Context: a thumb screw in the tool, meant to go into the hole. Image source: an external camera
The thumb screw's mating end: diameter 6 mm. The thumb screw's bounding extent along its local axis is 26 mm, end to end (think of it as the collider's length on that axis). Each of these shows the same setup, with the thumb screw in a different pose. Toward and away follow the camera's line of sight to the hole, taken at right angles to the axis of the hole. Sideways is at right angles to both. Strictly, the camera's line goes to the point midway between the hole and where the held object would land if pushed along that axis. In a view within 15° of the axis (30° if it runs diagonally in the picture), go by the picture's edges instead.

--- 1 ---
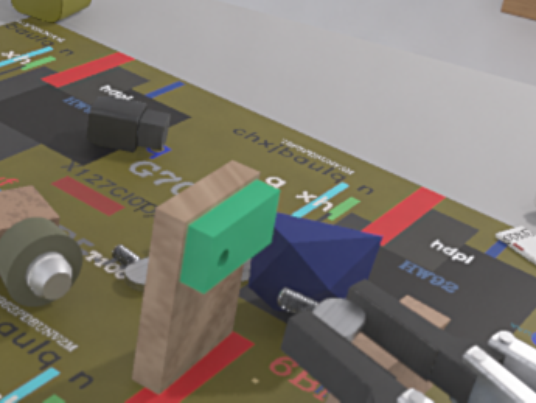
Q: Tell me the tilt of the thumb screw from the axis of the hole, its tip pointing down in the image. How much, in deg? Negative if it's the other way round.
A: +2

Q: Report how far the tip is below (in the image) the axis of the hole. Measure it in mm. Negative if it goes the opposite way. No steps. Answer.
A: +2.6

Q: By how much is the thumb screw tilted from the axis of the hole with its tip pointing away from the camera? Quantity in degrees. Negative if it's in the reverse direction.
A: -1

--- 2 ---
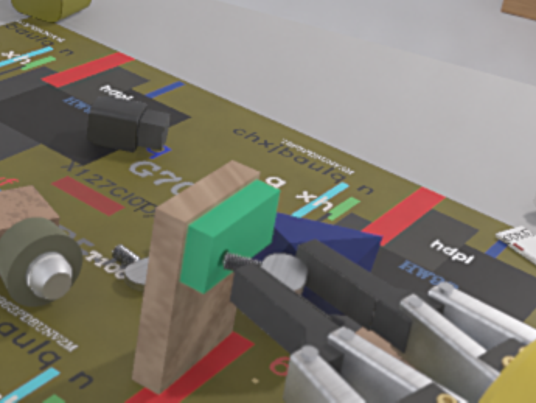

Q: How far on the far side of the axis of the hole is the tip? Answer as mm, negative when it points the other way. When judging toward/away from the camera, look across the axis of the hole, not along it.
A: -0.1

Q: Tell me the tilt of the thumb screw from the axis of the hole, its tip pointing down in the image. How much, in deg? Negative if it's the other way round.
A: +10

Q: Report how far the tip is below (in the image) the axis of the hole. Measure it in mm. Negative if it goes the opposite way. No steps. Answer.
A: +0.2

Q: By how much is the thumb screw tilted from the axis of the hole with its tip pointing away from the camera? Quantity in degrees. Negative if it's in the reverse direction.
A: -15

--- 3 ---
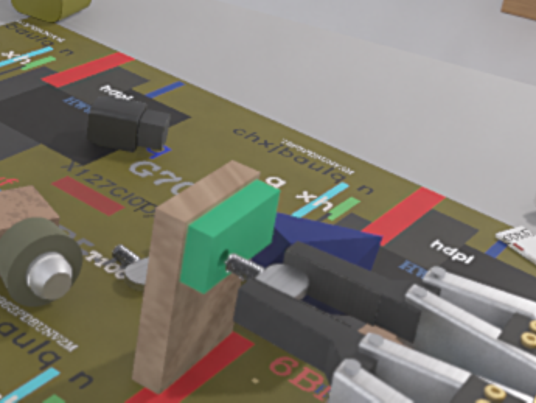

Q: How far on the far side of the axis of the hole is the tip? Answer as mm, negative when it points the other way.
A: 0.0

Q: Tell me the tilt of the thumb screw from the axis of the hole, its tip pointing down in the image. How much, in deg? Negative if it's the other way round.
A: 0

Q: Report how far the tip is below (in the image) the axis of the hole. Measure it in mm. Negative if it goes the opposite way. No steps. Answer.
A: 0.0

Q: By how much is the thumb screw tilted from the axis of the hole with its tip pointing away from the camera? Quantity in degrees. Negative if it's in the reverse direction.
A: 0

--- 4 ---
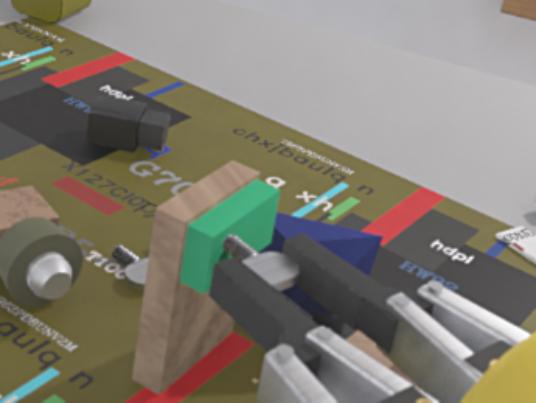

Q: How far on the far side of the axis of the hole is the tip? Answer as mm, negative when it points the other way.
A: -3.8

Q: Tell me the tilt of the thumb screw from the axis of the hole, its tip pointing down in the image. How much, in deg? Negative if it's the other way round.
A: -10

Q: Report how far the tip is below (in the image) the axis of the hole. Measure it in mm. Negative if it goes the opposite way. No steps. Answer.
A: -5.5

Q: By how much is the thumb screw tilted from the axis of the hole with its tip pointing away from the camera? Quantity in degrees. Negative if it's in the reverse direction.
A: +14

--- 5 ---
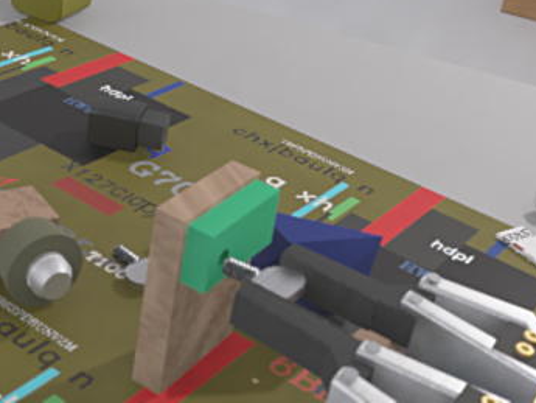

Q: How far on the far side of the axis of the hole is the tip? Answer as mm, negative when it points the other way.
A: +1.7

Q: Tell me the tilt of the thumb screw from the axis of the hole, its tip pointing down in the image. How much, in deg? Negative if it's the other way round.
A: +3

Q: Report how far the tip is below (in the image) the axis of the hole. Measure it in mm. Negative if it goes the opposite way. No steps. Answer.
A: +1.6

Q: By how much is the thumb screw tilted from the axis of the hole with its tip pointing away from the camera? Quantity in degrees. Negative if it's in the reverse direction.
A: +4

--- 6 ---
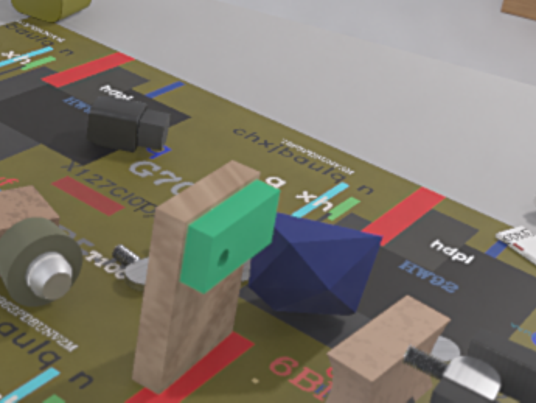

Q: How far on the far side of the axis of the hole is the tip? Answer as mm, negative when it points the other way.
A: -10.6

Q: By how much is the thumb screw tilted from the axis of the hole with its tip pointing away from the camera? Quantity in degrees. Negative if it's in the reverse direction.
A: -6

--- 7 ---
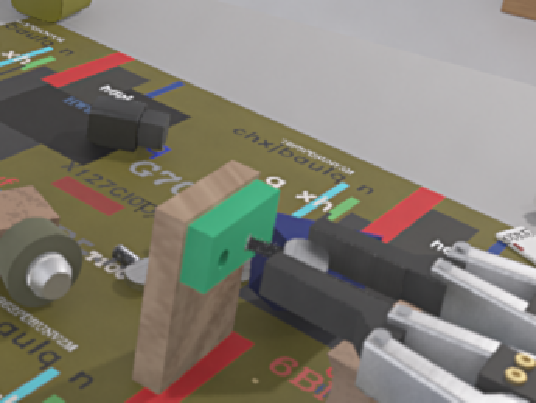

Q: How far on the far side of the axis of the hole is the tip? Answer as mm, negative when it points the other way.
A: -6.0

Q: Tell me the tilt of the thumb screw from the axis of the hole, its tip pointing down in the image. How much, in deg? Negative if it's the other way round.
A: +7

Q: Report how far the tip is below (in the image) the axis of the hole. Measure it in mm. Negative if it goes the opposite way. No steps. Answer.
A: -7.8

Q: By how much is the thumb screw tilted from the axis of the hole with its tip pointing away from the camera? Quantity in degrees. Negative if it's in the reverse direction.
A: -21

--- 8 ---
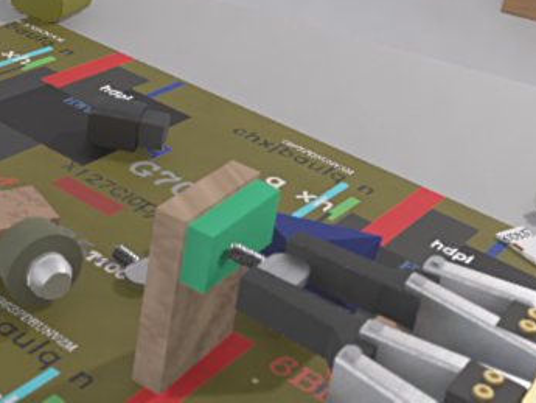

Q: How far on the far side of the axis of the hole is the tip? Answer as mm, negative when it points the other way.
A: +3.4

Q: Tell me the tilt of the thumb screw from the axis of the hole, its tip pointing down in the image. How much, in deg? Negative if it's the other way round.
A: 0

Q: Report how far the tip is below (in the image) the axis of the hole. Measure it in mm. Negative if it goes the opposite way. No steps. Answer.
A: -3.5

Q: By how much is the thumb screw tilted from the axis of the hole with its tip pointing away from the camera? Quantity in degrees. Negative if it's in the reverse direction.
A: 0
